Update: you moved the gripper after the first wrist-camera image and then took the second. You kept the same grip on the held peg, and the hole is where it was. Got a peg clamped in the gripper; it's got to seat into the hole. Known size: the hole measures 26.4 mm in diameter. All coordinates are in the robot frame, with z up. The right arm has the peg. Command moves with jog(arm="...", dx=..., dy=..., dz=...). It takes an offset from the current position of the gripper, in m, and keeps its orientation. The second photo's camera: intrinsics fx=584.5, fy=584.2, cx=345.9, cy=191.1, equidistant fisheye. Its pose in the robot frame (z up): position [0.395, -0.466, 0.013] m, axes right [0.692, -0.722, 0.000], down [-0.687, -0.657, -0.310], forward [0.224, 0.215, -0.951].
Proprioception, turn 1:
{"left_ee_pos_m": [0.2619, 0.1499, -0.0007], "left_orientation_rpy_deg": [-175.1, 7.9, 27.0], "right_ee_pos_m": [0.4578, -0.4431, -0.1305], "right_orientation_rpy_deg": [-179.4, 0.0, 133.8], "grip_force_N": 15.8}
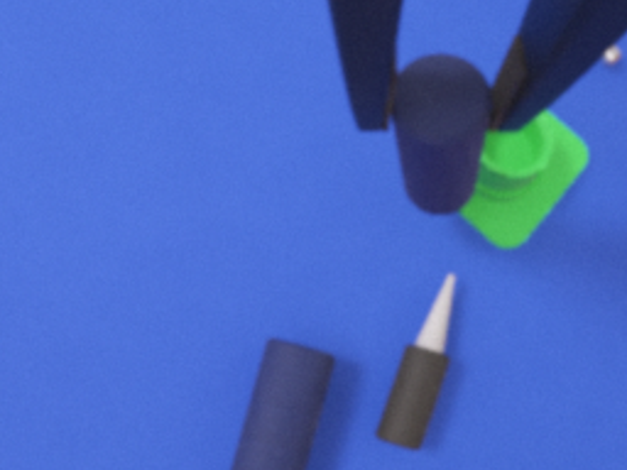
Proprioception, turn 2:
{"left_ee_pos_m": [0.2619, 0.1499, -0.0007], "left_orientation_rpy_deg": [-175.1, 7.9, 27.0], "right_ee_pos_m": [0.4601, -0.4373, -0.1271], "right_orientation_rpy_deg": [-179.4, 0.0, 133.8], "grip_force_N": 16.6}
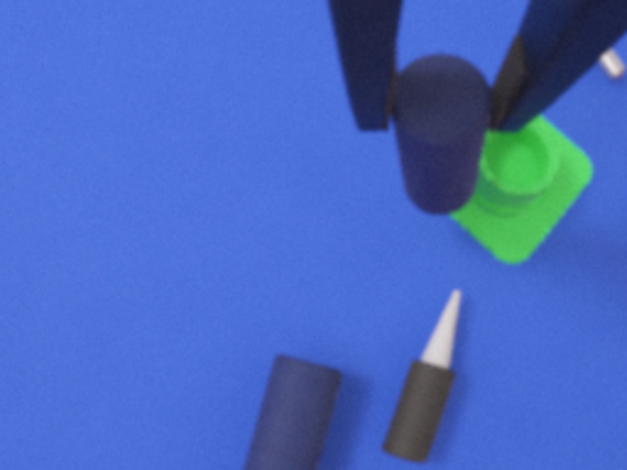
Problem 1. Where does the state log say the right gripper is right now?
[0.4601, -0.4373, -0.1271]
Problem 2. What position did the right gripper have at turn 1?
[0.4578, -0.4431, -0.1305]
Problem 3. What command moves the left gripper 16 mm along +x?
jog(arm="left", dx=0.0160, dy=0.0000, dz=0.0000)
